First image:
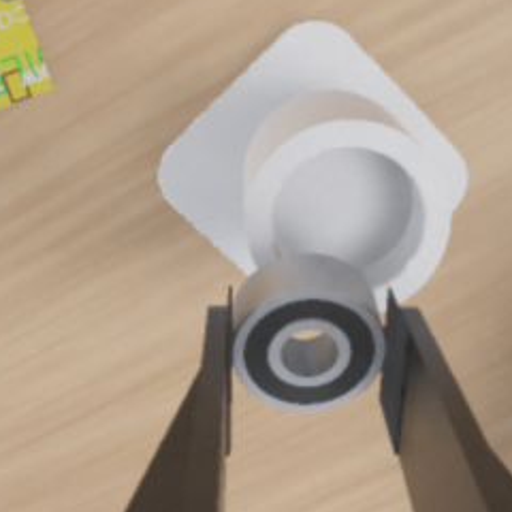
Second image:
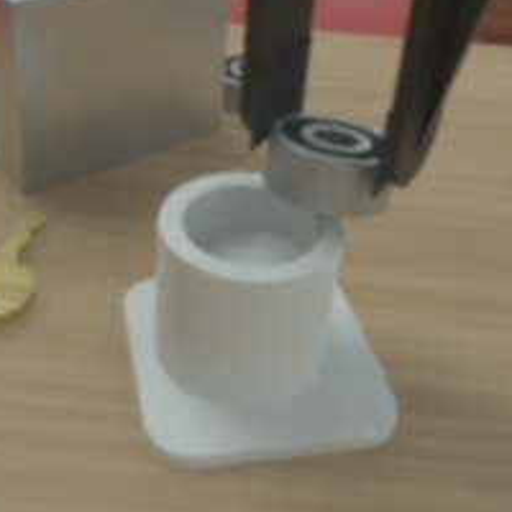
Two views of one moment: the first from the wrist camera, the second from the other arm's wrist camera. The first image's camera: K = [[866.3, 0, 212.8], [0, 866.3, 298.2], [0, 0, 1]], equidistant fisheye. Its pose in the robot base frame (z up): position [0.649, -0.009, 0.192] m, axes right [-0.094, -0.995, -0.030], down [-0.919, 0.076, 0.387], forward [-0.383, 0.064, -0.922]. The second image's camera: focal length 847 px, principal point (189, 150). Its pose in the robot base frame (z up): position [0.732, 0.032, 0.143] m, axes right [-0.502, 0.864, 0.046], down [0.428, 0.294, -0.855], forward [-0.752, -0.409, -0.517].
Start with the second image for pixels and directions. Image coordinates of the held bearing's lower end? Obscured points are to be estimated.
(325, 188)

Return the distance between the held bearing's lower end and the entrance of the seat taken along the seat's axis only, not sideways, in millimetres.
2.6

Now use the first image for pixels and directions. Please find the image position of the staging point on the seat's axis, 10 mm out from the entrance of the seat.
(355, 240)

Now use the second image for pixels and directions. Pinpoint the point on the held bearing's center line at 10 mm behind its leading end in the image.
(334, 146)

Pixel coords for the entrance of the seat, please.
(250, 222)

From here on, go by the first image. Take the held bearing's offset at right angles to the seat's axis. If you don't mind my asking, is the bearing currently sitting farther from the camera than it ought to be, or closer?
farther

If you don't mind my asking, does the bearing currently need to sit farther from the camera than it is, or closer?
closer

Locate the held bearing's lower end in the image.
(304, 316)

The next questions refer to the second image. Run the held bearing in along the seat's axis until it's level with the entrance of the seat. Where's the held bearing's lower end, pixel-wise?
(323, 198)

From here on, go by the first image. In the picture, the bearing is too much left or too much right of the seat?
Too much left

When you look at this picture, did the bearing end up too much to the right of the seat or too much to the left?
left

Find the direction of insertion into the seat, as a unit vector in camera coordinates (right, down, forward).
[0.03, -0.39, 0.92]

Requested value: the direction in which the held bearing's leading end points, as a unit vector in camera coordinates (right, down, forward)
[0.01, -0.55, 0.84]

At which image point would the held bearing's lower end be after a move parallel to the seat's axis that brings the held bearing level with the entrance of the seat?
(303, 310)

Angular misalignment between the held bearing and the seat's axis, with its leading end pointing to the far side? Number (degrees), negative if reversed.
-10

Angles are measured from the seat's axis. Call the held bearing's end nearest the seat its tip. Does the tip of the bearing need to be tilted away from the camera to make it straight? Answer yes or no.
yes

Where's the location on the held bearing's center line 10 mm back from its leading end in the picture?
(308, 347)

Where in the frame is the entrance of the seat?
(349, 222)

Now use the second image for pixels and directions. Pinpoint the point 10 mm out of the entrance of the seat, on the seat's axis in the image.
(254, 182)
